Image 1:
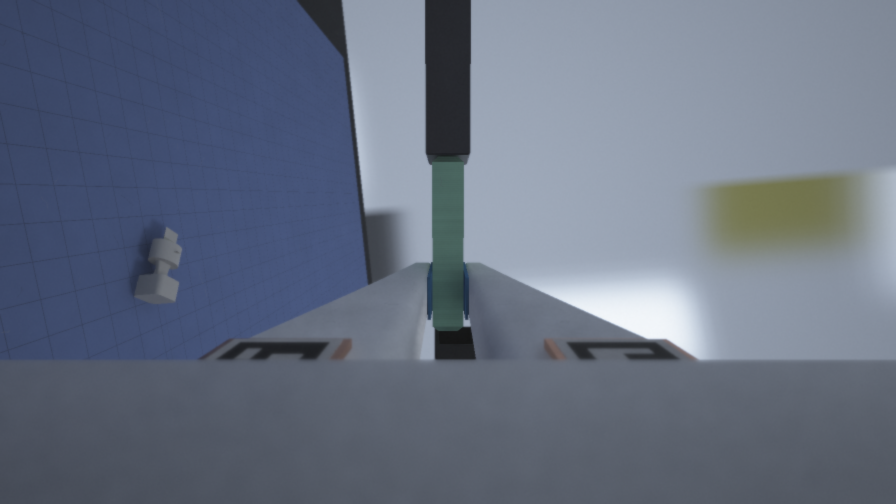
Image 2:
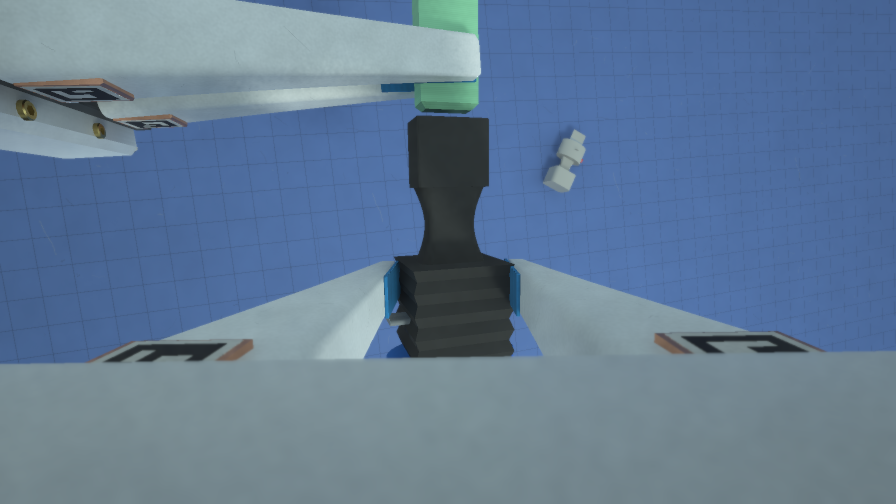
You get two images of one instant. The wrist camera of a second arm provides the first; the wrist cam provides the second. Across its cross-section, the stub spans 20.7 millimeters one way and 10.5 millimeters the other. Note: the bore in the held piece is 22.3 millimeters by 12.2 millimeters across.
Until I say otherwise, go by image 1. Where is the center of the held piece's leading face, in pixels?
(455, 335)
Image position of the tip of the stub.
(447, 324)
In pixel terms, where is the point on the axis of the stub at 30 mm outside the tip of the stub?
(447, 405)
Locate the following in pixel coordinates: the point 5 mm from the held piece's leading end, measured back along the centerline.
(455, 348)
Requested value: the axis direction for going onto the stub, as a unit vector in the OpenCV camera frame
[0.00, -1.00, -0.07]
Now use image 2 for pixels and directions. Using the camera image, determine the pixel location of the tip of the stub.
(446, 111)
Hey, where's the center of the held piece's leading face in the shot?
(447, 120)
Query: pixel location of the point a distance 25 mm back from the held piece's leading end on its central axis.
(448, 192)
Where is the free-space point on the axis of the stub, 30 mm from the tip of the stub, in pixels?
(447, 196)
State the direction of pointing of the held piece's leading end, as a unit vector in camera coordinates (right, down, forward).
[-0.02, -0.99, -0.14]
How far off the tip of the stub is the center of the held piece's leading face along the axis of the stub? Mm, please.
3.6 mm
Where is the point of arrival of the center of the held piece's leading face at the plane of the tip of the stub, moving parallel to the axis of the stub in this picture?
(447, 109)
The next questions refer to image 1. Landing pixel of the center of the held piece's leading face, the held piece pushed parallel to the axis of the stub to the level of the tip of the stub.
(455, 325)
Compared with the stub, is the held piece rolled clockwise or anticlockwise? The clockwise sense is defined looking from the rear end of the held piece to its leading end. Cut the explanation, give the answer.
Clockwise
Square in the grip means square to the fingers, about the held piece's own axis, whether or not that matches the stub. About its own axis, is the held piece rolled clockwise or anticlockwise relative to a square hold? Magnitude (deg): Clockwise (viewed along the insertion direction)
18° clockwise
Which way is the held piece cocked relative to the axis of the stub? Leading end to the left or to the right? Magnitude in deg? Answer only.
0°
